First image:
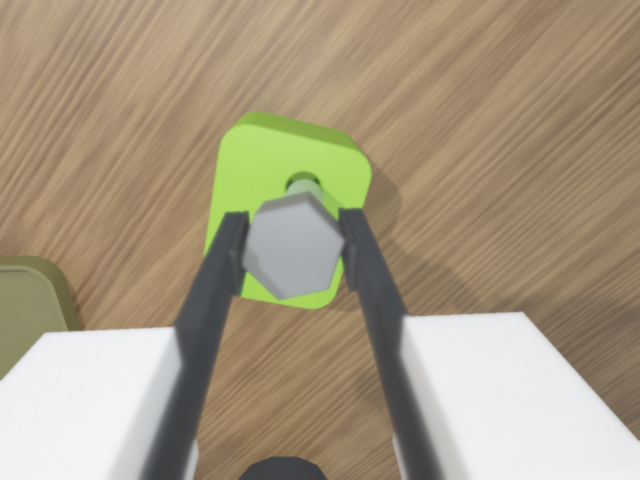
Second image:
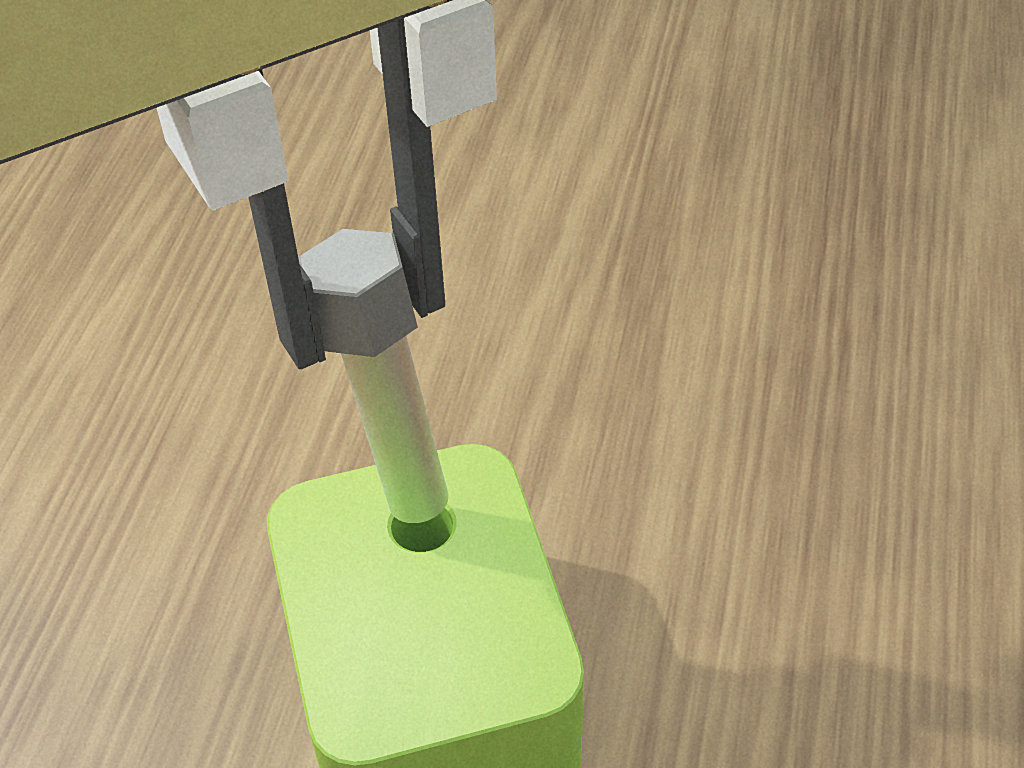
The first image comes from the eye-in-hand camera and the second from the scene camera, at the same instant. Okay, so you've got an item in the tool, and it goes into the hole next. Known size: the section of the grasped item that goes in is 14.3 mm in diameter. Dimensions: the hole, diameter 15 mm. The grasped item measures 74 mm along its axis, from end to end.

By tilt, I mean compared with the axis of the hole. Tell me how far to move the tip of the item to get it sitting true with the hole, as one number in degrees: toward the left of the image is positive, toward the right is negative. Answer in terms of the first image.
3°
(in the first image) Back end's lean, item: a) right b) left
b
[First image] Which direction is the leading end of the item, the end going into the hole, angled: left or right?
right
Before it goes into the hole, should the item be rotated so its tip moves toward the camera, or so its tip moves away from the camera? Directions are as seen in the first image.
It should be rotated so its tip moves toward the camera.
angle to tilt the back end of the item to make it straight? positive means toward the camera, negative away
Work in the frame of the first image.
-9°
